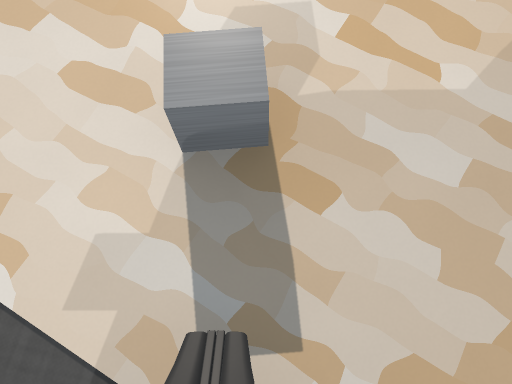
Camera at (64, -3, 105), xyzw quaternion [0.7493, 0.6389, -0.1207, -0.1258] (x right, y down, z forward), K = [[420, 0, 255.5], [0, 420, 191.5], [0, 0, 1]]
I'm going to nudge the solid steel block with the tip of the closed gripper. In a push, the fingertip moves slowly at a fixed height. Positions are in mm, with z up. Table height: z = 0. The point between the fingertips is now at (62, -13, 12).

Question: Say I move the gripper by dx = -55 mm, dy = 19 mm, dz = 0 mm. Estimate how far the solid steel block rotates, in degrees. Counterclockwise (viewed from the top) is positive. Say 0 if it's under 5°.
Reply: 21

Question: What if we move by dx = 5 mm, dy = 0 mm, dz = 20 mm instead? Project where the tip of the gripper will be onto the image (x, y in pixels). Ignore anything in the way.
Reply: (207, 370)
